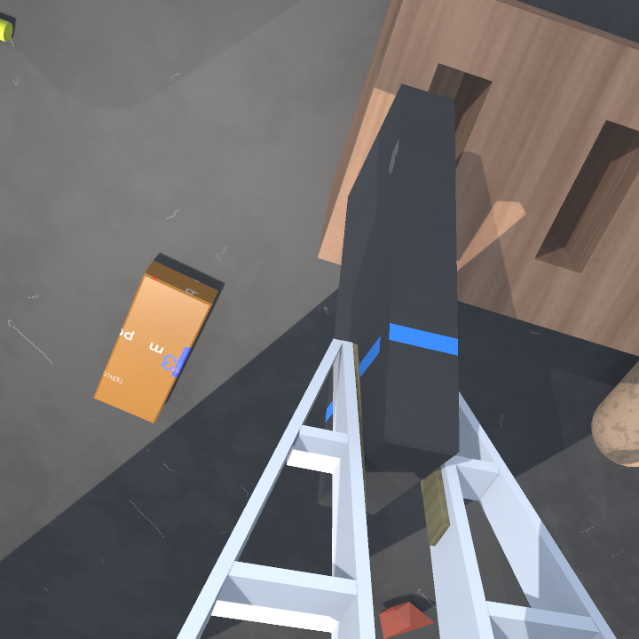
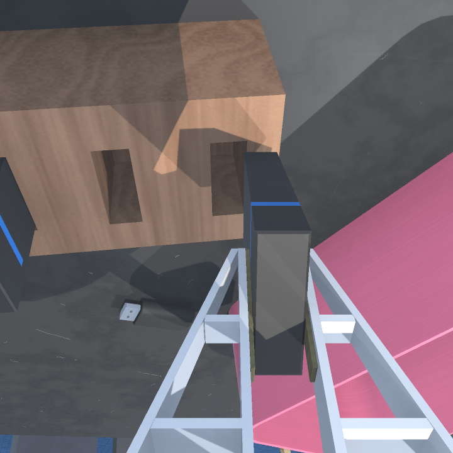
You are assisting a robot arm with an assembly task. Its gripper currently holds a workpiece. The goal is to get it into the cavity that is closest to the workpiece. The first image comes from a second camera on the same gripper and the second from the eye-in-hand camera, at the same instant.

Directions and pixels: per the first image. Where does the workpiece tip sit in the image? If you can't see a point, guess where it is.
(396, 150)
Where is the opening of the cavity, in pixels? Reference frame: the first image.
(435, 149)
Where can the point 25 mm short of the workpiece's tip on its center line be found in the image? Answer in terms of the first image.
(391, 251)
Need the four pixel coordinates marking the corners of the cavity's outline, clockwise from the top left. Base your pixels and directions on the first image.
(438, 63), (492, 81), (432, 226), (383, 211)
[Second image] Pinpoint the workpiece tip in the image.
(259, 199)
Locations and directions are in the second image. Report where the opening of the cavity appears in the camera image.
(228, 181)
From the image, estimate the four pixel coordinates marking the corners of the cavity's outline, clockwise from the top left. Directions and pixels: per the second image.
(209, 143), (247, 140), (244, 213), (212, 216)
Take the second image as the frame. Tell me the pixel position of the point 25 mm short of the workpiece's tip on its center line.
(264, 228)
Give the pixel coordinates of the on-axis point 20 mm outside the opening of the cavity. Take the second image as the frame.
(235, 225)
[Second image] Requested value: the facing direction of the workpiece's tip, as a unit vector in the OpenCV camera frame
[0.00, -0.35, 0.94]
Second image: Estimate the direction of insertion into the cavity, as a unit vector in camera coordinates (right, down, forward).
[-0.11, -0.73, 0.67]
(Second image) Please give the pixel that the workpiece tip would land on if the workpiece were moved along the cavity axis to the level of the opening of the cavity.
(254, 179)
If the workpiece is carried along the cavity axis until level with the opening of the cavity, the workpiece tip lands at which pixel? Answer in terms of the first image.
(395, 137)
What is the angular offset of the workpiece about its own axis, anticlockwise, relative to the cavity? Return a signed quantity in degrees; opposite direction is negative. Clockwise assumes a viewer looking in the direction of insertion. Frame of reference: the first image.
-1
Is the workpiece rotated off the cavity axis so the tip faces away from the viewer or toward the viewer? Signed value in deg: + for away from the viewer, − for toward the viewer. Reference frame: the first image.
-27
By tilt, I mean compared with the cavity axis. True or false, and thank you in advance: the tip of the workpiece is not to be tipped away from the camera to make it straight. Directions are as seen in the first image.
False
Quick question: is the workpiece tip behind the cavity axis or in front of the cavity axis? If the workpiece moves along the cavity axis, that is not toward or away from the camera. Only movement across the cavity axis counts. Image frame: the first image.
in front
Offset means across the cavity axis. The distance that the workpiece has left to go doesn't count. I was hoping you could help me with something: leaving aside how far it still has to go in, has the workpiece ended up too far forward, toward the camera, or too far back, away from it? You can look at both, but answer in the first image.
forward
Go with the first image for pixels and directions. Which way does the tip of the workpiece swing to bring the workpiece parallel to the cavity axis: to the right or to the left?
left
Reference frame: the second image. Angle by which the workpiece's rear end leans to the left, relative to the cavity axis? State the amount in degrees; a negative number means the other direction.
2
